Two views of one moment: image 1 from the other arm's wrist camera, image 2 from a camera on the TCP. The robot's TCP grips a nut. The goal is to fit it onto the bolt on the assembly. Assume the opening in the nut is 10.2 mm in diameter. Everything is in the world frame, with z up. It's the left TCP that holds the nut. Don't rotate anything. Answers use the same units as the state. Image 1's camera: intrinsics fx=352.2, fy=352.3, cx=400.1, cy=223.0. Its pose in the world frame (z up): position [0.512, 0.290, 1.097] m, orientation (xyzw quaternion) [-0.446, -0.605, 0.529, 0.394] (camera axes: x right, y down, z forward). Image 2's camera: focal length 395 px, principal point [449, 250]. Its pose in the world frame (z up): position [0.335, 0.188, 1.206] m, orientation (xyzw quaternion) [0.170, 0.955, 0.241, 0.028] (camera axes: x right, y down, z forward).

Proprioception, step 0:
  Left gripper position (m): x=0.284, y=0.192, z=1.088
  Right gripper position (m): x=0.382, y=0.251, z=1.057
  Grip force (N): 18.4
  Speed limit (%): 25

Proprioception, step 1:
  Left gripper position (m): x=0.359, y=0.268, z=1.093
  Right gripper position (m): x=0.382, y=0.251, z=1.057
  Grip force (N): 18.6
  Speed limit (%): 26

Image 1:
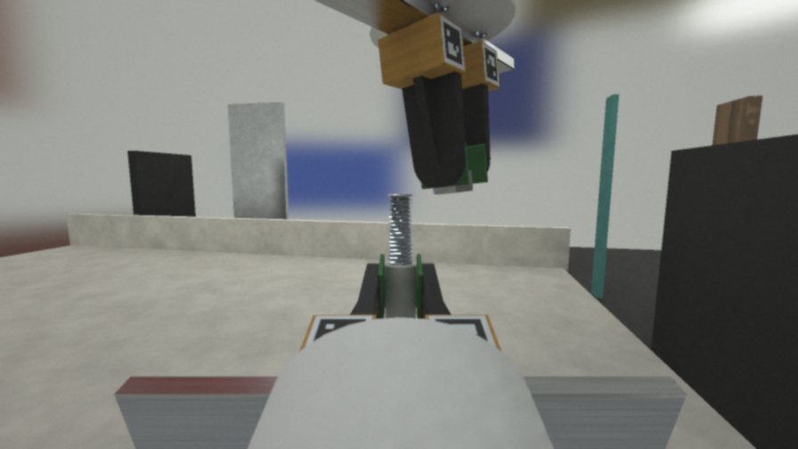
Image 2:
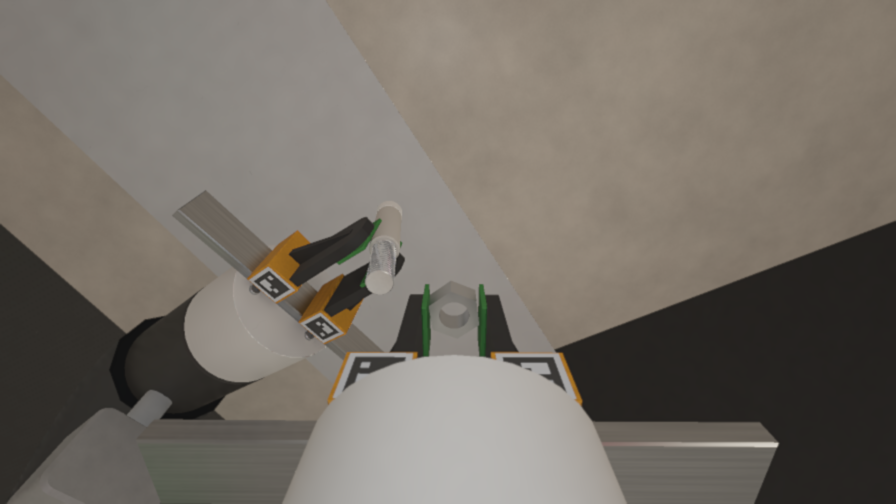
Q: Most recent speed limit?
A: 26%
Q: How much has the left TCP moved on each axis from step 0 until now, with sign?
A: x=0.075, y=0.076, z=0.005
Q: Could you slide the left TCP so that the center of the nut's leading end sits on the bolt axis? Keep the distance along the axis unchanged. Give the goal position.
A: x=0.380, y=0.251, z=1.094
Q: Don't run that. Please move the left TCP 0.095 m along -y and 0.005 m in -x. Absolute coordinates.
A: x=0.354, y=0.173, z=1.093
